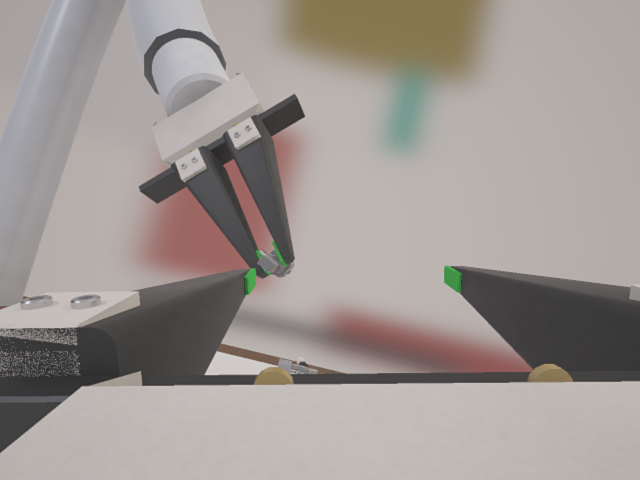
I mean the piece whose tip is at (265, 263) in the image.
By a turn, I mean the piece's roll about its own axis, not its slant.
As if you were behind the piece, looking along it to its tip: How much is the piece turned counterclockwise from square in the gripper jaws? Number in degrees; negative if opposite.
-20
